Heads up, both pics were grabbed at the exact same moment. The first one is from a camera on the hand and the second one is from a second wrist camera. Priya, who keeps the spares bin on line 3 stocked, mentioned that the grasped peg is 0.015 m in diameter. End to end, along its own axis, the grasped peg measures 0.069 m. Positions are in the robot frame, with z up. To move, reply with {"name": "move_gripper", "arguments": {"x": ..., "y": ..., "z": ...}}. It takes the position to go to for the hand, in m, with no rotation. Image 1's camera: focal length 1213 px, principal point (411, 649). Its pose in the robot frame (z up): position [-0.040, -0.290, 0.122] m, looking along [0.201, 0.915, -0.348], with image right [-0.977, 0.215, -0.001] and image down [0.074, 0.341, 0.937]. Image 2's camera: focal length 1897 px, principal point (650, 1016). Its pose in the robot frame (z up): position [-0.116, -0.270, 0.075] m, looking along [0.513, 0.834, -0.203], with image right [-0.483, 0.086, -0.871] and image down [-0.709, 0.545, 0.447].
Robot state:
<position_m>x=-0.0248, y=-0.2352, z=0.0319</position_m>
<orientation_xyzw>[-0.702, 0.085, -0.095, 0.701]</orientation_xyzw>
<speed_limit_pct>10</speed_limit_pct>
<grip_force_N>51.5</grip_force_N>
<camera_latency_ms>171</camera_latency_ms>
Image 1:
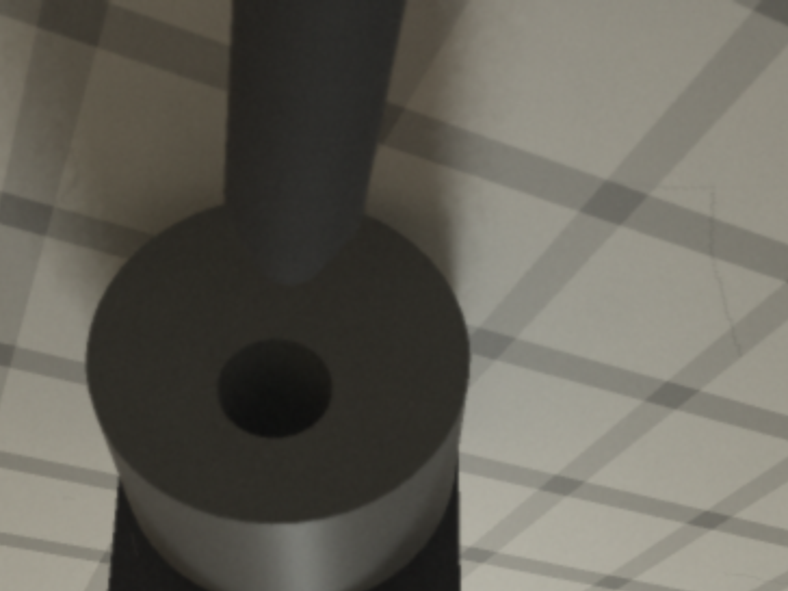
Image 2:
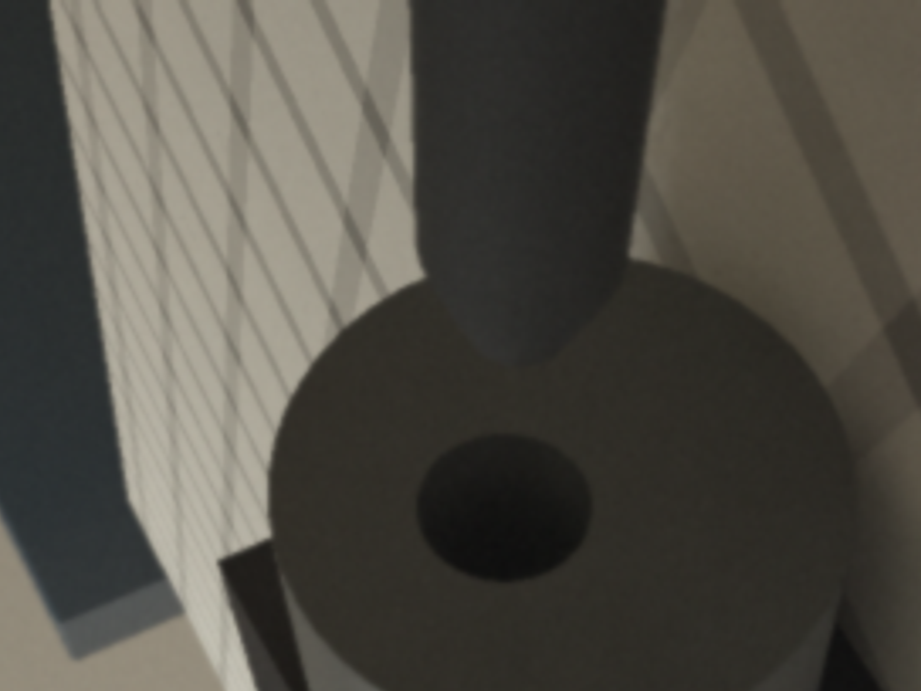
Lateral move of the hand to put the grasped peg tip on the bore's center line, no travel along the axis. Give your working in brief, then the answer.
Now at x=-0.0248, y=-0.2352, z=0.0319
Move by x=0.0031, y=-0.0008, z=0.0005
x: -0.0248 + 0.0031 = -0.0217
y: -0.2352 - 0.0008 = -0.2360
z: 0.0319 + 0.0005 = 0.0324
Answer: {"name": "move_gripper", "arguments": {"x": -0.0217, "y": -0.2360, "z": 0.0324}}

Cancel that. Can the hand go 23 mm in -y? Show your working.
Now at x=-0.0248, y=-0.2352, z=0.0319
Move by x=0.0000, y=-0.0230, z=0.0000
x: -0.0248 + 0.0000 = -0.0248
y: -0.2352 - 0.0230 = -0.2582
z: 0.0319 + 0.0000 = 0.0319
Answer: {"name": "move_gripper", "arguments": {"x": -0.0248, "y": -0.2582, "z": 0.0319}}
